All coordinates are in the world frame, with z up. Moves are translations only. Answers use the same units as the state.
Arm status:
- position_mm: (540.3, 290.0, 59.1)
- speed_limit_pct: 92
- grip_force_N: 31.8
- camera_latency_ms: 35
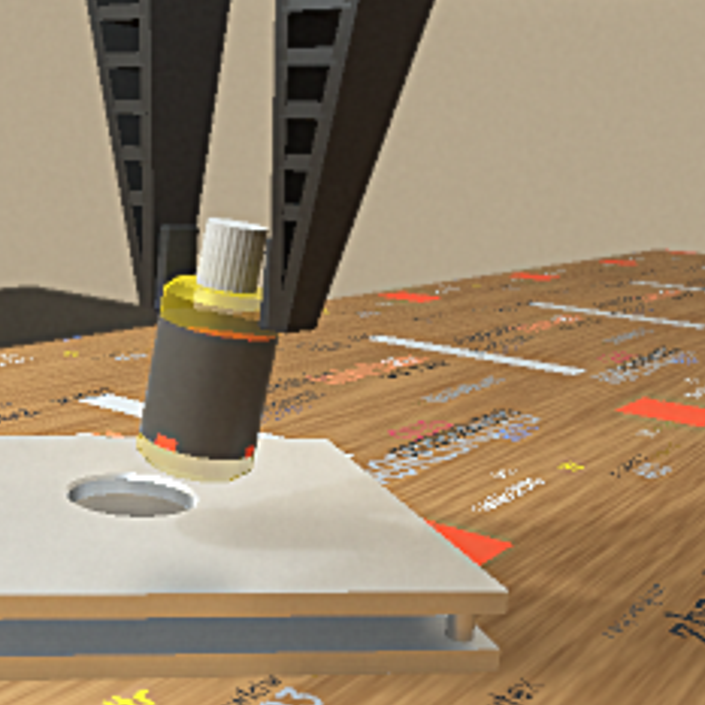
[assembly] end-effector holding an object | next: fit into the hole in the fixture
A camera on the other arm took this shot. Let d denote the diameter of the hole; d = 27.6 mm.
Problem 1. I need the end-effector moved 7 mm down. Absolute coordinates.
(540.3, 290.0, 52.1)

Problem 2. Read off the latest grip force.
31.8 N
